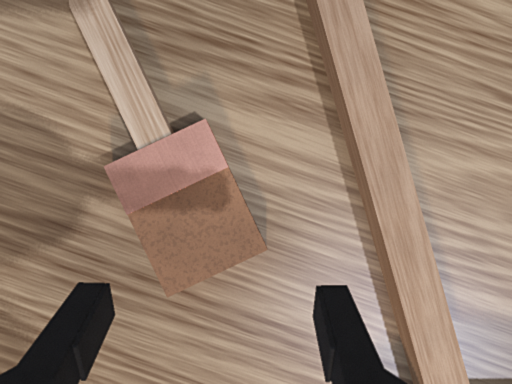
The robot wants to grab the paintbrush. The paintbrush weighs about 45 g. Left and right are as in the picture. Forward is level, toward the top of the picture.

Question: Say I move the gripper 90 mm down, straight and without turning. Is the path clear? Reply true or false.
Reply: false

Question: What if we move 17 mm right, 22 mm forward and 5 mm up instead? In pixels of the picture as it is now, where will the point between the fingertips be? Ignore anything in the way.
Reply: (272, 226)

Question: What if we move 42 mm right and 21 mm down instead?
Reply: (337, 282)
